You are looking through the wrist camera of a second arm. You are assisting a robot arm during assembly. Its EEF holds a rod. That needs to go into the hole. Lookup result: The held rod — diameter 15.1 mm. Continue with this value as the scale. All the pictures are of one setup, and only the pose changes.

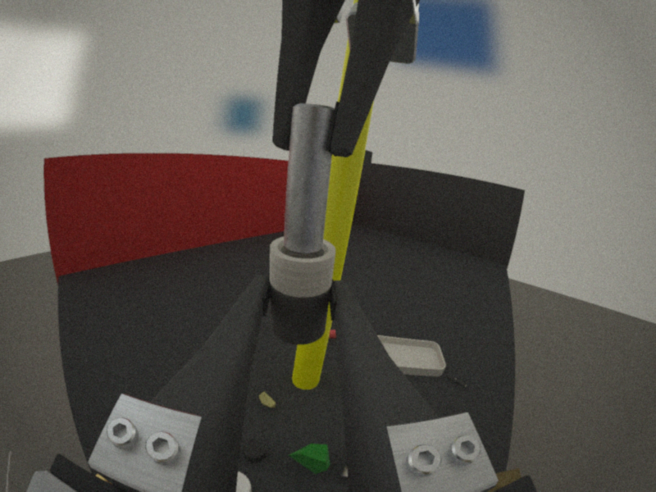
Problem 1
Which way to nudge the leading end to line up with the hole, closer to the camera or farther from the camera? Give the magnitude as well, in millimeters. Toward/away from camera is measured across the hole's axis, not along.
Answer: 0 mm

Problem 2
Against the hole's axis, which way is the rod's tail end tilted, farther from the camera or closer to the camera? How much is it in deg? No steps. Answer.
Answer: 0.0°

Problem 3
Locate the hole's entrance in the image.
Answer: [302, 247]

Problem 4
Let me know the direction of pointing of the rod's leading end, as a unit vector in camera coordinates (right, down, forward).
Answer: [-0.10, 0.92, 0.38]

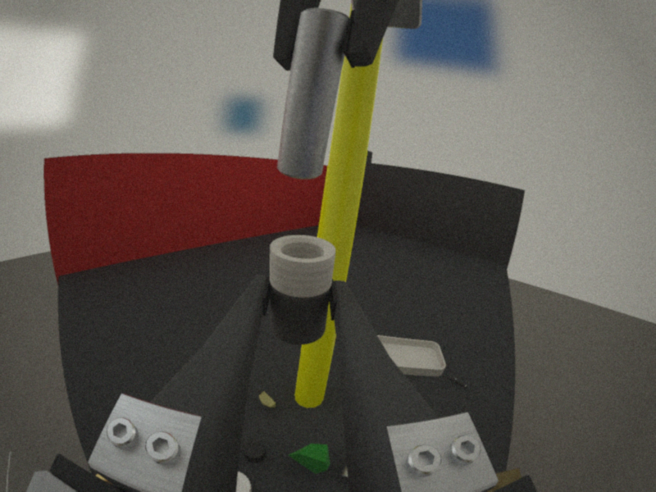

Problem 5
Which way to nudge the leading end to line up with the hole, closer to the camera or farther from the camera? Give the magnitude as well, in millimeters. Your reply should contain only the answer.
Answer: Farther, 5 mm

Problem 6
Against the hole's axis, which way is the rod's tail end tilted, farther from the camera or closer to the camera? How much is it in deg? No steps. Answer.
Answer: Closer, 11.8°

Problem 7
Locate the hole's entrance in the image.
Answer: [302, 247]

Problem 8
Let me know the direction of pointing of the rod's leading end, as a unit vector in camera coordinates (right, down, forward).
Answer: [-0.18, 0.82, 0.55]

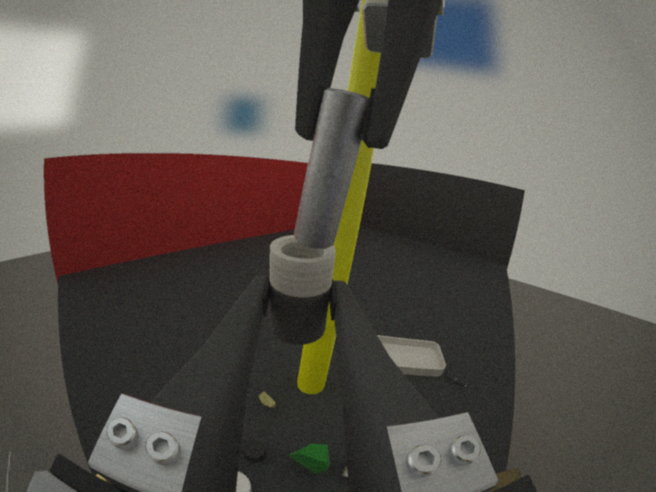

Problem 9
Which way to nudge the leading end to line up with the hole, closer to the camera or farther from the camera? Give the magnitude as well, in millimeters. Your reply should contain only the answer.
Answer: Farther, 4 mm

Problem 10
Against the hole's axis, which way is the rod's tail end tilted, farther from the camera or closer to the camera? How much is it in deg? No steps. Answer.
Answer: Closer, 5.5°

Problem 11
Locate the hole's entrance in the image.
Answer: [302, 247]

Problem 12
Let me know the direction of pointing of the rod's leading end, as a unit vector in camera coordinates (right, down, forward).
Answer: [-0.22, 0.86, 0.45]

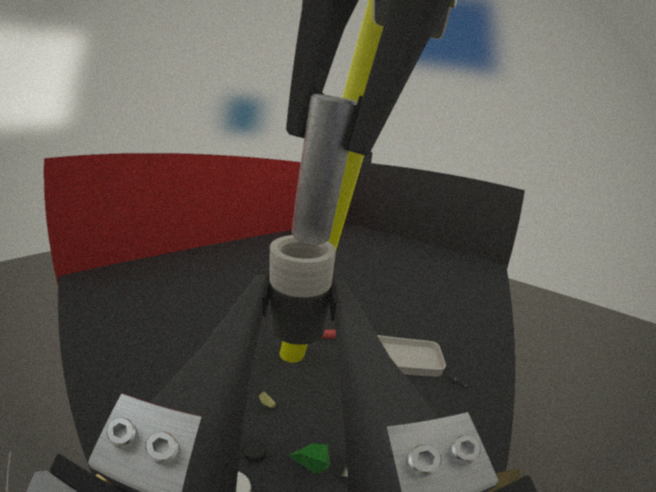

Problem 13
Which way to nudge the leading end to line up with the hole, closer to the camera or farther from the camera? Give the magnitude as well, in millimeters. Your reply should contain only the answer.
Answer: Closer, 3 mm

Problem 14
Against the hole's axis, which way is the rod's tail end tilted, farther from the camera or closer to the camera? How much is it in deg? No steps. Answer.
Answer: Closer, 12.4°

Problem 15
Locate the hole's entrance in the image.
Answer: [302, 247]

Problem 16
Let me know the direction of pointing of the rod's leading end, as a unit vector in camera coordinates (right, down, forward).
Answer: [-0.17, 0.81, 0.56]

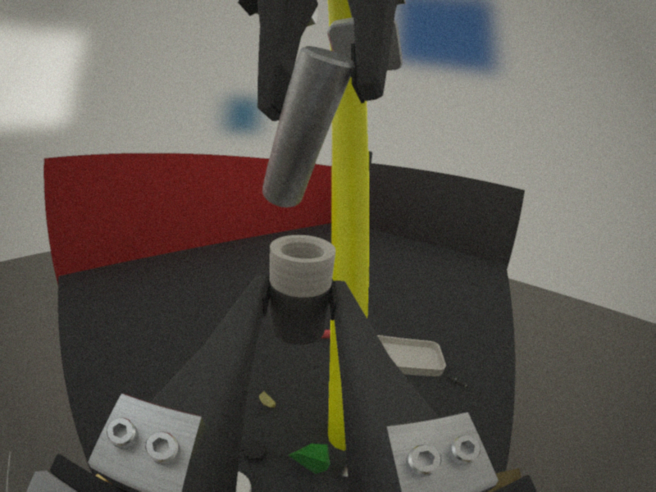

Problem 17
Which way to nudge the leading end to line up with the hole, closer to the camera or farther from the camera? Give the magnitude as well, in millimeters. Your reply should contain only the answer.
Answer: Closer, 2 mm

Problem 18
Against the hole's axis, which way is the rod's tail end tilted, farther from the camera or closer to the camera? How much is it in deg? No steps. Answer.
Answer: Closer, 29.1°

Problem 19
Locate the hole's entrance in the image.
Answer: [302, 247]

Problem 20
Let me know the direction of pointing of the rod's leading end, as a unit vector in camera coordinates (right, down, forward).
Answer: [-0.32, 0.59, 0.74]

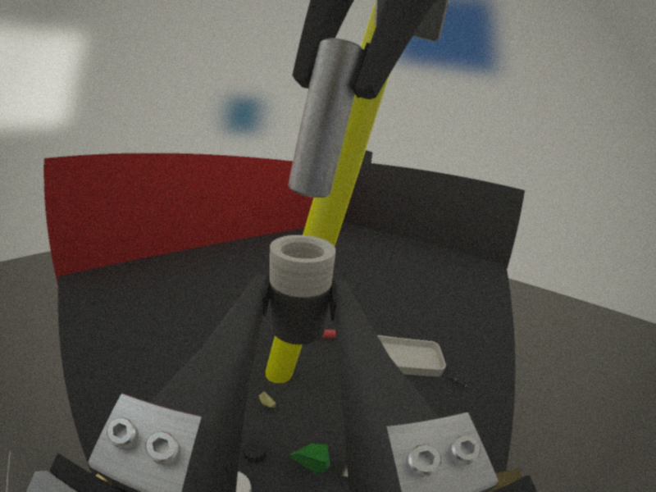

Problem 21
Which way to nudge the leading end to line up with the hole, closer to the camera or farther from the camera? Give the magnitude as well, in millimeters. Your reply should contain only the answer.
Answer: Farther, 3 mm

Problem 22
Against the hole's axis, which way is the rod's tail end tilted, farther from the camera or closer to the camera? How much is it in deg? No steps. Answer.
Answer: Closer, 3.6°

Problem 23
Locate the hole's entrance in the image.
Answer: [302, 247]

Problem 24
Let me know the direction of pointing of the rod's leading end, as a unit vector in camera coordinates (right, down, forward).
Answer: [-0.22, 0.88, 0.42]
